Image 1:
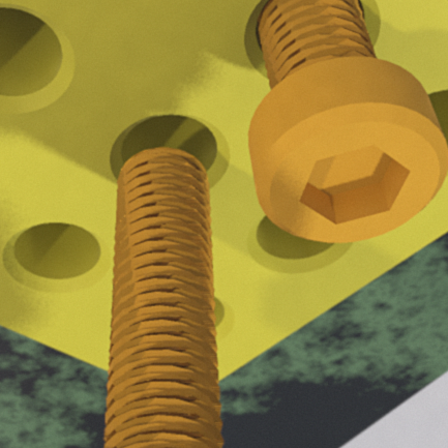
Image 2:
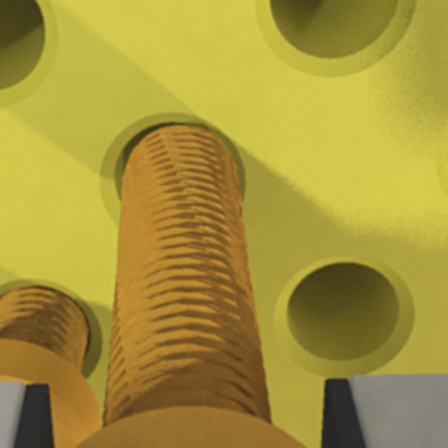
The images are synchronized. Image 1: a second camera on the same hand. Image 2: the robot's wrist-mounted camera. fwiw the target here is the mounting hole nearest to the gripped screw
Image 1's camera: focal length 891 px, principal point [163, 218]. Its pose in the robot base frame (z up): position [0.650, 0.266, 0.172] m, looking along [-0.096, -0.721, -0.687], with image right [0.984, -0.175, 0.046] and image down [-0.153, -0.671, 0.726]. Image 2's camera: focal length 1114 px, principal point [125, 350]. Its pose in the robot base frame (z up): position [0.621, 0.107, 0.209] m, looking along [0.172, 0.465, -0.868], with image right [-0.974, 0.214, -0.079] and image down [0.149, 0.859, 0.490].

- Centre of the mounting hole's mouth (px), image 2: [172, 183]
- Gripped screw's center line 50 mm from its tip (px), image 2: [185, 367]
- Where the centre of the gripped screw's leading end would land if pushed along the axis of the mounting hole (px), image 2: [180, 169]

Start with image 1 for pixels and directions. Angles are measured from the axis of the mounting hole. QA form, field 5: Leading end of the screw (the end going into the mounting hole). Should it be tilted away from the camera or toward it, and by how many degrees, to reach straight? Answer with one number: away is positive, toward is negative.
-2°

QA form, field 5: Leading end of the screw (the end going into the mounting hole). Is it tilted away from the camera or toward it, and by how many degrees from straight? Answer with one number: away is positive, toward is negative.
2°

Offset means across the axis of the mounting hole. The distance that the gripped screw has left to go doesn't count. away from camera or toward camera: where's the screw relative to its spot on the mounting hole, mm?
away from camera, 2.0 mm

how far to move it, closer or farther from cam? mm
closer, 2.0 mm
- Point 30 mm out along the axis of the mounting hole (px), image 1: [180, 295]
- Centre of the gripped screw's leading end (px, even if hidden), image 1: [163, 179]

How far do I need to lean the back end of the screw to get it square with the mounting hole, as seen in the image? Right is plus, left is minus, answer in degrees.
3°

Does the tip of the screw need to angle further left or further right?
Further left
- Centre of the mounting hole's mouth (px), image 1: [169, 159]
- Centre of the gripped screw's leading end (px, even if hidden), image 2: [180, 177]
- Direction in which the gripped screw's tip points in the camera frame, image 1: [0.00, -0.70, 0.71]
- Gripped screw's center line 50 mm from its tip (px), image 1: [163, 433]
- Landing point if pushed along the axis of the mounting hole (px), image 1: [162, 168]
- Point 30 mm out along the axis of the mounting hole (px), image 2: [161, 274]

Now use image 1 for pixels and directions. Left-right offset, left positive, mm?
1.4 mm

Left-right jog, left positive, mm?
-1.4 mm

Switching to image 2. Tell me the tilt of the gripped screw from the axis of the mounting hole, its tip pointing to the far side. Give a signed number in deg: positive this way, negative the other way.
-2

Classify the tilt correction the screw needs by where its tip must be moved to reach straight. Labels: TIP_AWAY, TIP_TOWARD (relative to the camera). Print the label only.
TIP_AWAY
